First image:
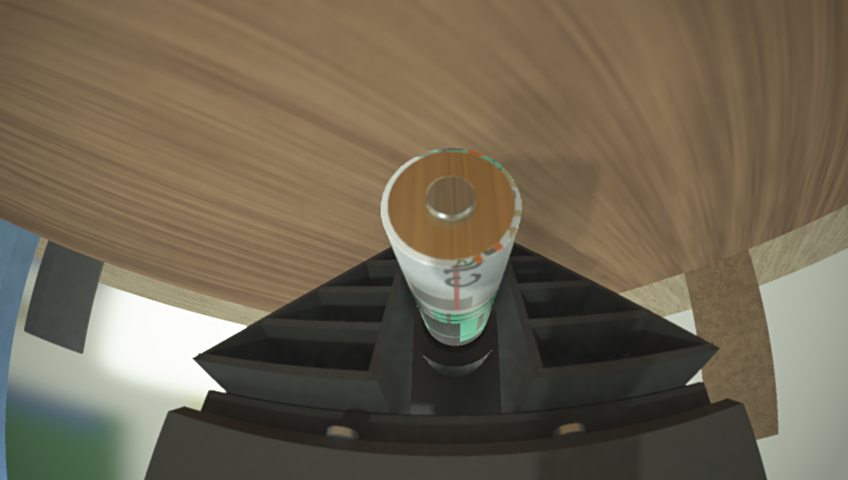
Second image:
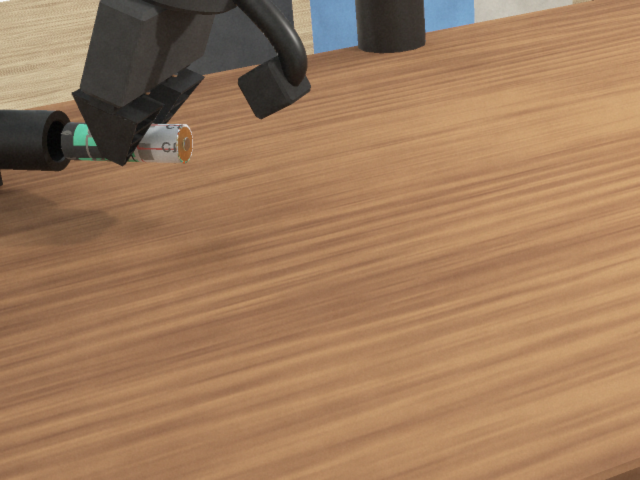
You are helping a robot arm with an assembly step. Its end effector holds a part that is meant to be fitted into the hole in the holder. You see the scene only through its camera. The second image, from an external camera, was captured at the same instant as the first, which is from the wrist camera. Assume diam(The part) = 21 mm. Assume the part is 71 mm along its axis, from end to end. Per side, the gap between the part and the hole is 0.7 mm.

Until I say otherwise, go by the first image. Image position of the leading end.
x=455, y=314
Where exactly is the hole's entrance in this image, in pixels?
x=455, y=319
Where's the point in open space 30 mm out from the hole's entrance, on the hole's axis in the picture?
x=454, y=295
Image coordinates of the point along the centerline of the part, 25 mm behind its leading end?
x=455, y=292
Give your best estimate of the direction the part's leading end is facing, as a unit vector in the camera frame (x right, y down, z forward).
[0.10, 0.44, 0.89]
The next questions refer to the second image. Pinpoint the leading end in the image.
x=70, y=141
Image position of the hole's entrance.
x=58, y=140
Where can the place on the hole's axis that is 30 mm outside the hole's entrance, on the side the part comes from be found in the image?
x=106, y=142
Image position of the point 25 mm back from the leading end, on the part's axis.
x=110, y=142
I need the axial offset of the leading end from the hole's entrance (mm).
7.6
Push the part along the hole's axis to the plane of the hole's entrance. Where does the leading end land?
x=58, y=140
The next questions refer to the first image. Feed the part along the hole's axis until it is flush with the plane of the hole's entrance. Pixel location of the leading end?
x=455, y=319
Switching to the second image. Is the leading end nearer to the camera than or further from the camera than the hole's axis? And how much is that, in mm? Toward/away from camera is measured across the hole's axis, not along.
0.2 mm nearer
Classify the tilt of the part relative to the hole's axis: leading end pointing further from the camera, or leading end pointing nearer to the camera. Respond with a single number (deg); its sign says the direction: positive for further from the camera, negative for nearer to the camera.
0
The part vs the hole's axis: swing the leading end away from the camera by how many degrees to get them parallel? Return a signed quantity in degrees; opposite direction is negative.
0
